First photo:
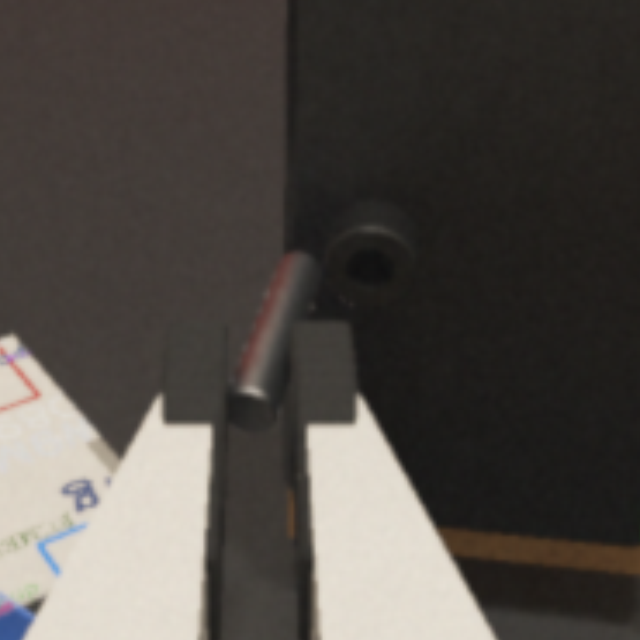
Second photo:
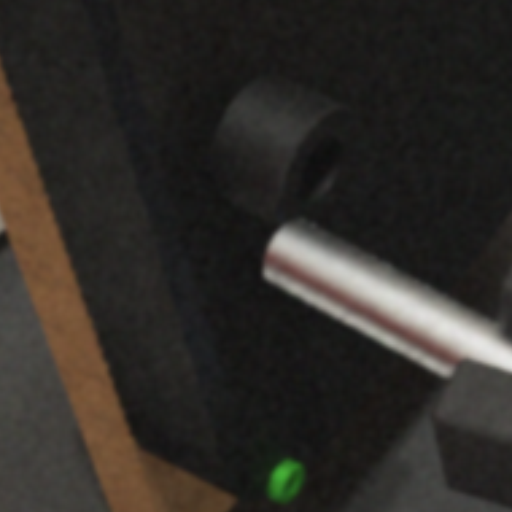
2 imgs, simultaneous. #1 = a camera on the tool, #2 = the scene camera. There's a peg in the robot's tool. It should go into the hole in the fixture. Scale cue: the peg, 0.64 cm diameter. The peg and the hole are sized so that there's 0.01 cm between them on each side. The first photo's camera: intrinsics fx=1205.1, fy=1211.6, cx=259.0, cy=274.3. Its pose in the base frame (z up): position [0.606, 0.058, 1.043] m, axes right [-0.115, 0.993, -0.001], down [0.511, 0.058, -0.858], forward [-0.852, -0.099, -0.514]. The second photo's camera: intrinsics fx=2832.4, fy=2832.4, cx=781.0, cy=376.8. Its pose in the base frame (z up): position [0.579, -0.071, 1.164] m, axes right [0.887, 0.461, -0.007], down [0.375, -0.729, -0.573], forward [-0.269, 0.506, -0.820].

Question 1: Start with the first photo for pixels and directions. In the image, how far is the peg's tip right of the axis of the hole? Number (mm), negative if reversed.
-9.4
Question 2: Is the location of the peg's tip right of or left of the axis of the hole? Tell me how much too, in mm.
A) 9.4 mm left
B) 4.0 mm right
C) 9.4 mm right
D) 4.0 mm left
A
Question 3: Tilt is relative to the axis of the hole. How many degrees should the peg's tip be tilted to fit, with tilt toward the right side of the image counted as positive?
-3°
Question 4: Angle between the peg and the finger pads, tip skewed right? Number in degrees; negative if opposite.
12
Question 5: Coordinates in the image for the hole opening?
(369, 269)
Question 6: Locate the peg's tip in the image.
(299, 271)
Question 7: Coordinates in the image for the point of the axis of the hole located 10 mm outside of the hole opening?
(364, 308)
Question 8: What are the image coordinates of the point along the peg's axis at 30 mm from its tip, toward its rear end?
(252, 401)
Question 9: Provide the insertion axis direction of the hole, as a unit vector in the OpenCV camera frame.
[0.15, -0.51, 0.85]
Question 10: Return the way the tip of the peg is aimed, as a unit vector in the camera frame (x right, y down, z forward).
[0.21, -0.50, 0.84]
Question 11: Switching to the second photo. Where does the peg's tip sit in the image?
(283, 248)
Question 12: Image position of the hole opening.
(320, 170)
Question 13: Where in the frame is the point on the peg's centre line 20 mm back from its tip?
(459, 344)
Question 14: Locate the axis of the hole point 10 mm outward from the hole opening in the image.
(409, 211)
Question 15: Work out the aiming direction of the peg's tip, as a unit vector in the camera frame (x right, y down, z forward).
[-0.84, -0.44, 0.32]
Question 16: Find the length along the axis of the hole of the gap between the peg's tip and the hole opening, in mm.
2.5 mm
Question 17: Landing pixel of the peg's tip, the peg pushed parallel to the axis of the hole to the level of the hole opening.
(261, 238)
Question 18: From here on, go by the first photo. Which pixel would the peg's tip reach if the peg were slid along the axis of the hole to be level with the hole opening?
(301, 262)
